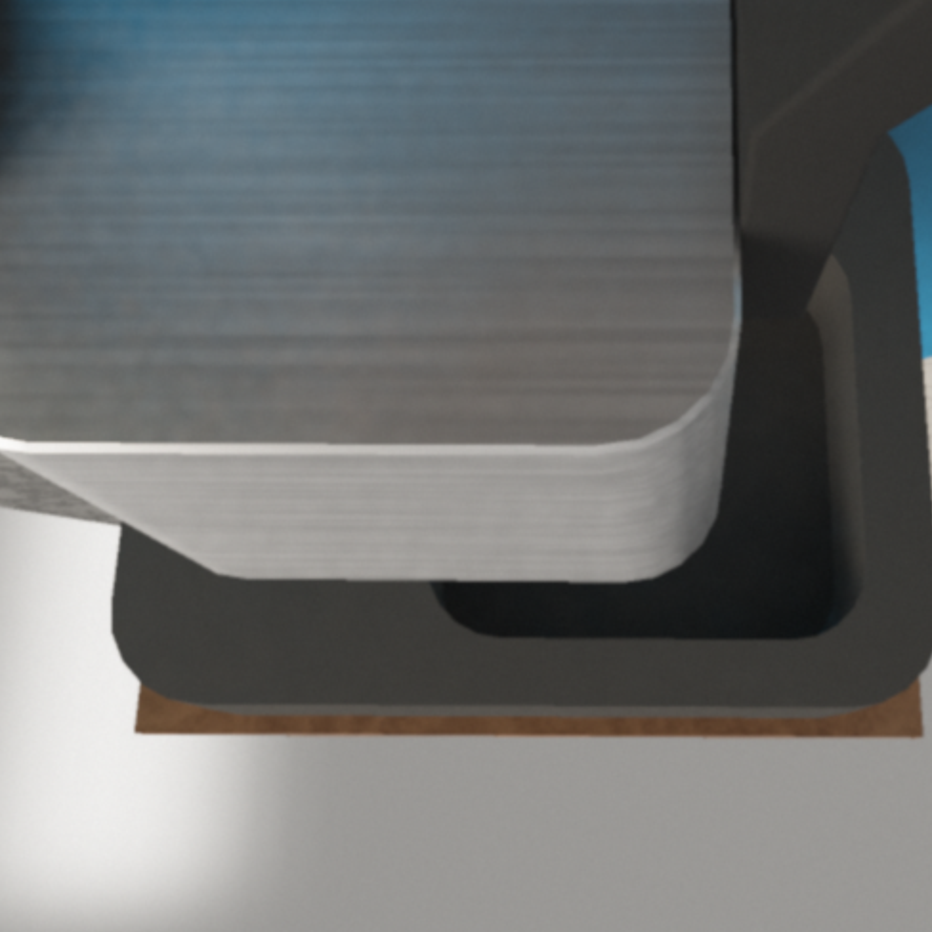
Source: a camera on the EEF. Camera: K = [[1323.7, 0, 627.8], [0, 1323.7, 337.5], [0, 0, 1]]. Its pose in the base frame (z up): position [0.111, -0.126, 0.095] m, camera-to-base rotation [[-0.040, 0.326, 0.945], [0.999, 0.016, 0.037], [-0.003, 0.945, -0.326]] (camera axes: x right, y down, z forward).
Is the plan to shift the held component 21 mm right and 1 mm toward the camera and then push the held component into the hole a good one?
Not yet. Swing the held component's back end 4° right, pivoting on its leading end. Then make that move, and slide it straight in.

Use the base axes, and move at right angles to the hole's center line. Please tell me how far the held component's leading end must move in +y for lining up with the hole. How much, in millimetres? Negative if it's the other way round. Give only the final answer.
21

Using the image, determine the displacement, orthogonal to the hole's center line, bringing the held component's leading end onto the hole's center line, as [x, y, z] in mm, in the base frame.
[0.0, 21.1, 0.4]

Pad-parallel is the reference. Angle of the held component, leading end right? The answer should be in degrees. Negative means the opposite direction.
0

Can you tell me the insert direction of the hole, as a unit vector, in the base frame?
[1.00, 0.00, 0.00]
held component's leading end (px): x=452, y=314
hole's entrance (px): x=647, y=422
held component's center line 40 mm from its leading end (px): x=360, y=104
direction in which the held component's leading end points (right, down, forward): [0.04, 0.35, 0.94]
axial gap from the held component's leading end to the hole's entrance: 37 mm
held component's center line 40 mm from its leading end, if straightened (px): x=403, y=116
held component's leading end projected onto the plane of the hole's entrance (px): x=478, y=417
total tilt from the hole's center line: 5°
